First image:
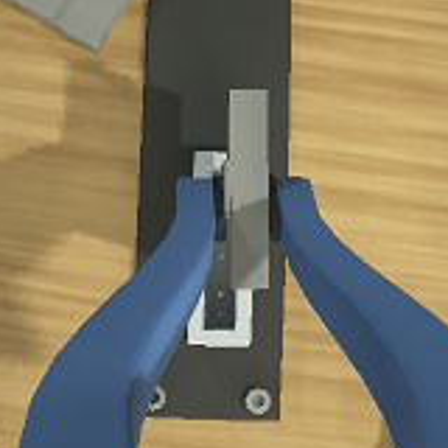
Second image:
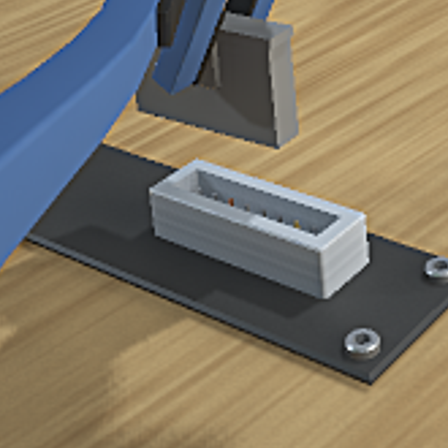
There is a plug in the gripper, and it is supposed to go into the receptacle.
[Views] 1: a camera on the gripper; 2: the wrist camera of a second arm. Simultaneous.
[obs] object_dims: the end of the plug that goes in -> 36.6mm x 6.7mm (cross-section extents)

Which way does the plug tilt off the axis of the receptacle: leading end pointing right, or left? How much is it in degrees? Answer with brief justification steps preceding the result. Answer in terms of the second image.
Leading end at (216, 123)
10 mm back along its center line: (211, 77)
If it were straight, that would be at (211, 77)
The difference has a component of 0.0 px right
At about 5.11 px/mm, that's 0.0 / 5.11 = 0.0 mm
Its back end leans asin(0.0 / 10) = 0° that way
Final answer: 0 deg
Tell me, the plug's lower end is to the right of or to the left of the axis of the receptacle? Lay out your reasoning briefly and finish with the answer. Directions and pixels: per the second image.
Leading end at (216, 123), receptacle at (253, 200)
Gap along the axis ≈ 11.9 mm
Pushed straight in, it lands at (221, 177)
Its miss has a component of 29.3 px left
Scale that way ≈ 5.1 px/mm
Offset = 29.3 / 5.1 = 5.7 mm
Final answer: Left
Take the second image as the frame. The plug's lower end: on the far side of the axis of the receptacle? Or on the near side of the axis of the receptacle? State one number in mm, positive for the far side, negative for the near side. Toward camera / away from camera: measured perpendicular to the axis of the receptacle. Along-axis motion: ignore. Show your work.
Leading end at (216, 123), receptacle at (253, 200)
Gap along the axis ≈ 11.9 mm
Pushed straight in, it lands at (221, 177)
Its miss has a component of 27.5 px to the far side
Scale that way ≈ 2.56 px/mm
Offset = 27.5 / 2.56 = 10.7 mm
Final answer: 10.7
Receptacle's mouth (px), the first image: (222, 248)
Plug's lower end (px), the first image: (242, 195)
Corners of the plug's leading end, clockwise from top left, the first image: (226, 110), (257, 110), (258, 280), (227, 280)
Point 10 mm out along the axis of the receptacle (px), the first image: (223, 249)
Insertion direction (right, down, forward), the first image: [0.00, 0.19, 0.98]
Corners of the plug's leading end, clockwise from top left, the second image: (137, 112), (159, 98), (299, 135), (278, 150)
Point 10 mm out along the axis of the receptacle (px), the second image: (249, 153)
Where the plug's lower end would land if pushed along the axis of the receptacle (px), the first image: (240, 198)
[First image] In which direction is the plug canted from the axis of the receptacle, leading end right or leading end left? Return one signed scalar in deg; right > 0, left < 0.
0
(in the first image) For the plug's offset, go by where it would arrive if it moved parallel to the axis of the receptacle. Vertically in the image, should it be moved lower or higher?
Lower
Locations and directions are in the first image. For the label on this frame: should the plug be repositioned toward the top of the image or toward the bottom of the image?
Bottom
